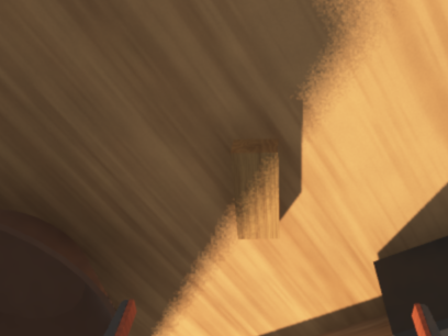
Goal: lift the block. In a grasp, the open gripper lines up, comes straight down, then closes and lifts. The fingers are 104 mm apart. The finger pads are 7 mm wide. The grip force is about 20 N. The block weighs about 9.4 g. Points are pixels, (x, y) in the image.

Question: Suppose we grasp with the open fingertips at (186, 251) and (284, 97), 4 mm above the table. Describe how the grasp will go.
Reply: It slips out as the fingers close.
